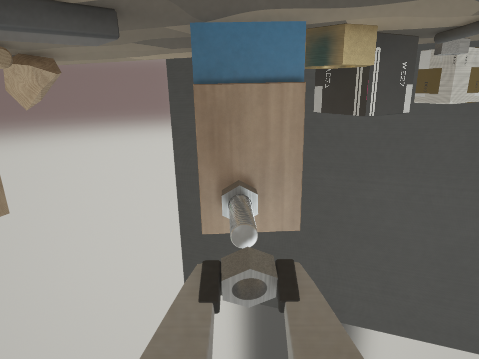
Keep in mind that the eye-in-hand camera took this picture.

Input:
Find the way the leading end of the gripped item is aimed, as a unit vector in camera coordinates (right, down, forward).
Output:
[-0.06, -0.58, 0.81]
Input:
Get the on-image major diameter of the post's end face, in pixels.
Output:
27 px
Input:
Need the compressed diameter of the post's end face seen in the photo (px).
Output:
25 px
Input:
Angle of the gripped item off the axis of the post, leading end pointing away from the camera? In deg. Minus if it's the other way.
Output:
-19
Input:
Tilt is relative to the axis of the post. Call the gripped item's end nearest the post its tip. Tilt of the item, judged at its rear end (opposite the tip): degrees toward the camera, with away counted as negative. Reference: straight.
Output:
-19°
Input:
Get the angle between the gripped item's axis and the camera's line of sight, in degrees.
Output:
51 degrees
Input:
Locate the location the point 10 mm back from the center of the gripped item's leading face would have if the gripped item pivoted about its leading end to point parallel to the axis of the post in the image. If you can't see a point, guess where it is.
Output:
(249, 281)
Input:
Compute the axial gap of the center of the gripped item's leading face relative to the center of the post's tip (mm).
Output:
16 mm
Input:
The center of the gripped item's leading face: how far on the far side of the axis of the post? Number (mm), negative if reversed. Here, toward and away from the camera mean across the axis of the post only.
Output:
4
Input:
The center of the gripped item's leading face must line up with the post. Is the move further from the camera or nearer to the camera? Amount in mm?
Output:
nearer, 4 mm
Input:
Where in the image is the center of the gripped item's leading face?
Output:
(247, 266)
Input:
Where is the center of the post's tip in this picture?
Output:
(244, 236)
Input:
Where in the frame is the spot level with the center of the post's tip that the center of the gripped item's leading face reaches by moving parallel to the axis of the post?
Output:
(244, 246)
